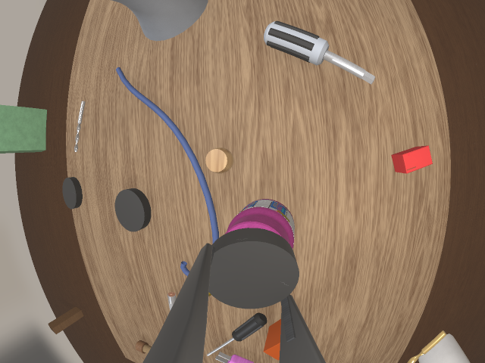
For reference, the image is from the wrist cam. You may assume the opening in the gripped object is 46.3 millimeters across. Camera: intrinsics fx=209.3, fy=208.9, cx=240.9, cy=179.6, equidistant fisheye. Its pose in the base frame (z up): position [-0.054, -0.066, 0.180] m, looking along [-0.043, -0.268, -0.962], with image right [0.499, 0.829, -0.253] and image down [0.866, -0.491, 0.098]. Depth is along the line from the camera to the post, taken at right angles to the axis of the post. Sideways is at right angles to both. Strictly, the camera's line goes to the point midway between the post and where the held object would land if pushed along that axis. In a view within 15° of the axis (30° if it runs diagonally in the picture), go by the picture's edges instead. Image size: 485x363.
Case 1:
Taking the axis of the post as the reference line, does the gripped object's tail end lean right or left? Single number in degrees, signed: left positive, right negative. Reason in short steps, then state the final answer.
Leading end at (250, 265)
10 mm back along its center line: (250, 277)
If it were straight, that would be at (246, 274)
The difference has a component of 5.4 px right
At about 1.94 px/mm, that's 5.4 / 1.94 = 2.8 mm
Its tail end leans asin(2.8 / 10) = 16° that way, so its leading end points left
=> -16

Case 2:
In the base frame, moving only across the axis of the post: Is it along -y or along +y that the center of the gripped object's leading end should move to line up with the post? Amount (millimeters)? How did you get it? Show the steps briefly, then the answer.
Move right ≈ -1.6 mm, along [0.79, 0.62, 0.00]
Move farther from the camera ≈ 4.0 mm, along [0.62, -0.79, 0.00]
y: -1.6 × 0.62 + 4.0 × -0.79 = -4.2 mm
=> -y, 4.2 mm

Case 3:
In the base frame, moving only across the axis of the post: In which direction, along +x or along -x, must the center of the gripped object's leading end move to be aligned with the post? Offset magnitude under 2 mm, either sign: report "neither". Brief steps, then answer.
Move right ≈ -1.6 mm, along [0.79, 0.62, 0.00]
Move farther from the camera ≈ 4.0 mm, along [0.62, -0.79, 0.00]
x: -1.6 × 0.79 + 4.0 × 0.62 = 1.2 mm
=> neither

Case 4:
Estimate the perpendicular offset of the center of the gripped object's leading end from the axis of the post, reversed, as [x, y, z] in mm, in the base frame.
[1.2, -4.1, 0.0]

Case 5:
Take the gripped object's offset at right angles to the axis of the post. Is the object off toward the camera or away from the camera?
toward the camera

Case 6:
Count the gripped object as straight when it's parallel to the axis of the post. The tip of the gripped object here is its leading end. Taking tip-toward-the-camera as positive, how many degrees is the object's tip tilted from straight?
6 degrees

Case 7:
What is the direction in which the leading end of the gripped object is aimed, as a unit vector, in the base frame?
[-0.28, -0.09, -0.96]

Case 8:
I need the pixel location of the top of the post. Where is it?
(252, 254)

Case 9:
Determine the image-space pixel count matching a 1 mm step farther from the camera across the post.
1.3

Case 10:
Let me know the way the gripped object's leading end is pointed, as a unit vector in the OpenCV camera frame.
[0.03, -0.30, 0.95]

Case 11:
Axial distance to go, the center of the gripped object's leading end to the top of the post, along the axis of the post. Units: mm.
19.3 mm
